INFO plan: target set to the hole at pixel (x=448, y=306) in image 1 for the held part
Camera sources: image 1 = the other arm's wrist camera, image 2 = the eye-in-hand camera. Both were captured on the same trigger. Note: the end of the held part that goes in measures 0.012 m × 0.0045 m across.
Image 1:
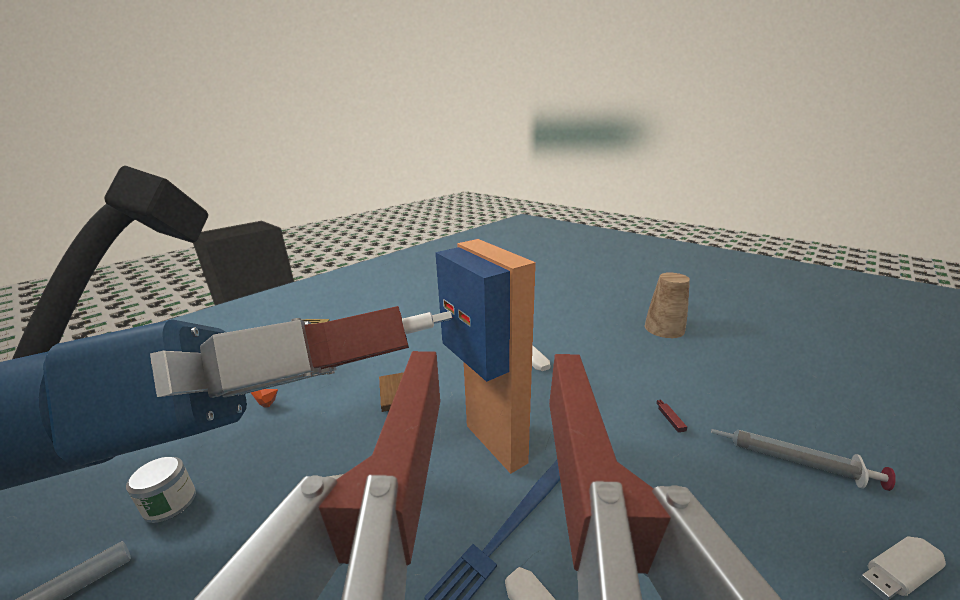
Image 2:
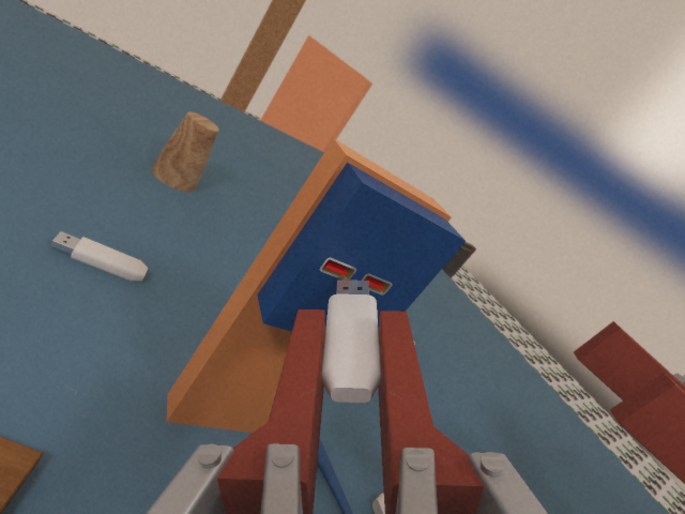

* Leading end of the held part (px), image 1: (450,315)
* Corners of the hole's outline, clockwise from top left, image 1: (443,300), (453,306), (454,314), (444,307)
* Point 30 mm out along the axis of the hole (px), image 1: (405,319)
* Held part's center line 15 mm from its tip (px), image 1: (427,321)
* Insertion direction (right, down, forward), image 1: [0.82, -0.26, 0.50]
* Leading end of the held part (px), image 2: (352,284)
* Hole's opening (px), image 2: (338,269)
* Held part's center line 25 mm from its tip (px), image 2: (352,327)
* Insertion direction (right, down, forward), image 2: [-0.28, -0.57, 0.77]
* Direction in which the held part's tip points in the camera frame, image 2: [0.03, -0.51, 0.86]
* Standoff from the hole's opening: 3 mm
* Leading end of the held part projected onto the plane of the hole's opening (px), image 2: (350,279)
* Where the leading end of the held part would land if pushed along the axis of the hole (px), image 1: (454,314)
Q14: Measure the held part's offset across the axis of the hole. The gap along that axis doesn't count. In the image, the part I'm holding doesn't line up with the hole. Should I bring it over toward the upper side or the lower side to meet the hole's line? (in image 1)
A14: upper
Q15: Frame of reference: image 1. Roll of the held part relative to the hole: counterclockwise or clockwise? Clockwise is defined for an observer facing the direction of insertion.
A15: Counterclockwise
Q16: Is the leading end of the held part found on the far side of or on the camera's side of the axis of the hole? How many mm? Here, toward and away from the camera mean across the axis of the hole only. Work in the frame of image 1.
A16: 5 mm to the camera's side
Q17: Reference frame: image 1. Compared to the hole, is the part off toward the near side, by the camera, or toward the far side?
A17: Toward the near side, 5 mm.
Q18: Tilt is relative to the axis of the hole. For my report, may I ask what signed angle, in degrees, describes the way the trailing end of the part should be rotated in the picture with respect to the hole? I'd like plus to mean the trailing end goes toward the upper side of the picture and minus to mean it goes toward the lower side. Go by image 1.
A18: -4°
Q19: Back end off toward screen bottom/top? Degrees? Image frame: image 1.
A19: Toward screen top, 4°
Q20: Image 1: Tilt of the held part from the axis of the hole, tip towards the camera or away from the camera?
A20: Towards
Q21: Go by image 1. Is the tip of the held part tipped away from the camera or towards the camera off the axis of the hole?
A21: Towards
